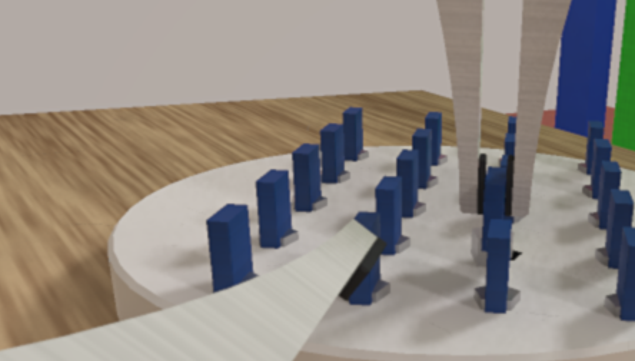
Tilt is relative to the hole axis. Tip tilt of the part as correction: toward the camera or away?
As correction, the tip should be tilted 5° toward the camera.

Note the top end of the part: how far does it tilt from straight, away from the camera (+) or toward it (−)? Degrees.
-5°

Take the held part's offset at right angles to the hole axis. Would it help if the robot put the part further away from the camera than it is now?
Yes

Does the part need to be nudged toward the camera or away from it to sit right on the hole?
Away from it

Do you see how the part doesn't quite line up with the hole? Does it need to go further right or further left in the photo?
It needs to go further right.

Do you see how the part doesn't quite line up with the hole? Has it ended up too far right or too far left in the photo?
It's ended up too far left.

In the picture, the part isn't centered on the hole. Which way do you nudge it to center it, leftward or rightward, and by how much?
Rightward, 3.7 mm
